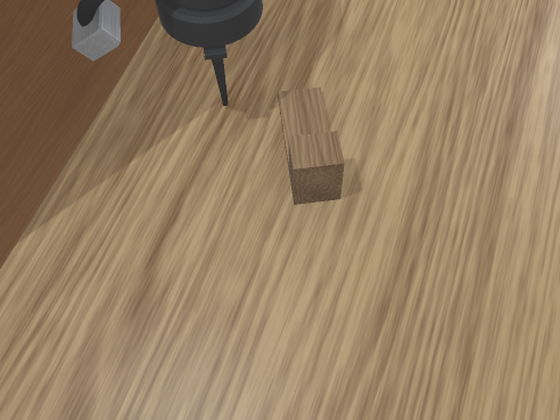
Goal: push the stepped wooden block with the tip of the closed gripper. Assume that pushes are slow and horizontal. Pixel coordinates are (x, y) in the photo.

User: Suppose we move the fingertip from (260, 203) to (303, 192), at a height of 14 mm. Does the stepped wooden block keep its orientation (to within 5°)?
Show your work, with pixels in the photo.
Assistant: In the photo, it goes mostly right.
The center of mass is at (311, 155).
The push's line passes below the center of mass.
Pushing right, below the center of mass, turns it counterclockwise.
Answer: No.
